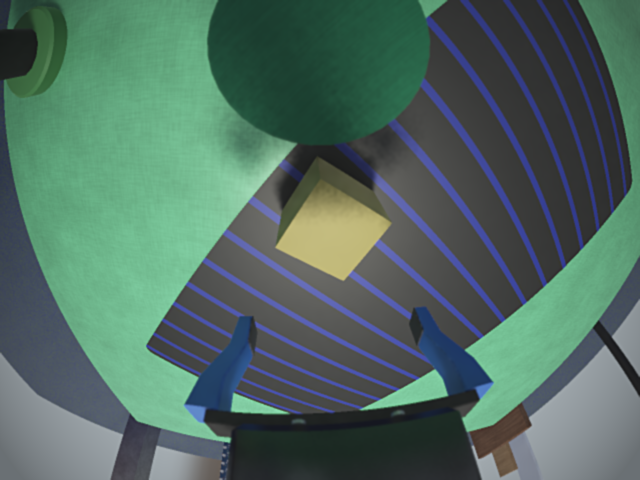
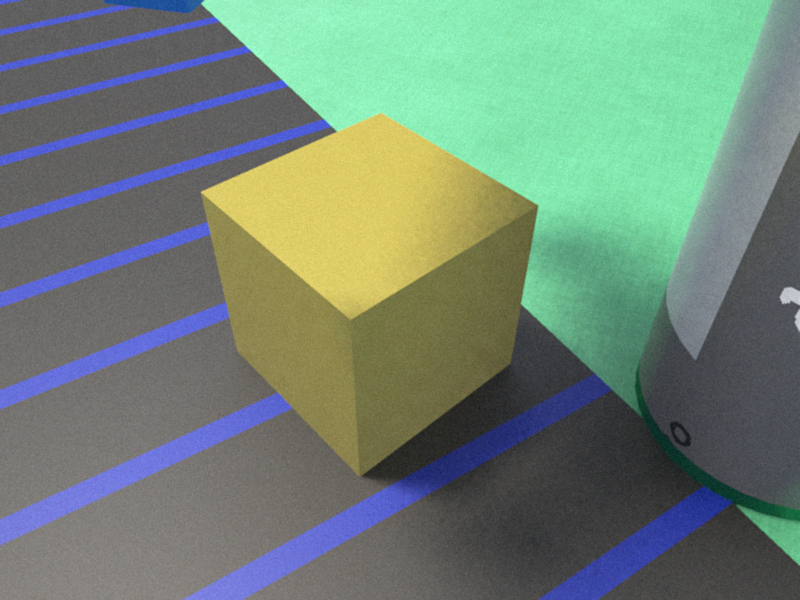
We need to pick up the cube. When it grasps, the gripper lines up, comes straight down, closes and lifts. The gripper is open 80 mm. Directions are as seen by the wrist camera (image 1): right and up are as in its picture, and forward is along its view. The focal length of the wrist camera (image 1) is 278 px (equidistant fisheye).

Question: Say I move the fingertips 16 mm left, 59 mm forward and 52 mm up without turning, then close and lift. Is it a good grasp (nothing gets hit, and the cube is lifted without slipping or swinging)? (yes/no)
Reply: no

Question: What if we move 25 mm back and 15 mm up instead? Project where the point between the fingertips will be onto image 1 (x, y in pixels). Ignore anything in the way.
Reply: (338, 304)

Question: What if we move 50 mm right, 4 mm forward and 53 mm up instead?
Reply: (428, 217)

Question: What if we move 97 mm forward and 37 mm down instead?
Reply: (328, 329)

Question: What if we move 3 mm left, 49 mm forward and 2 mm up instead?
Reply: (326, 299)

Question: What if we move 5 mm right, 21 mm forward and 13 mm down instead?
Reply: (341, 333)

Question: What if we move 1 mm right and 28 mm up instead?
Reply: (338, 267)

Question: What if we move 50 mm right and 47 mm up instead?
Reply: (432, 228)

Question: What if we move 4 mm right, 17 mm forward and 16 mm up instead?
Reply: (341, 285)
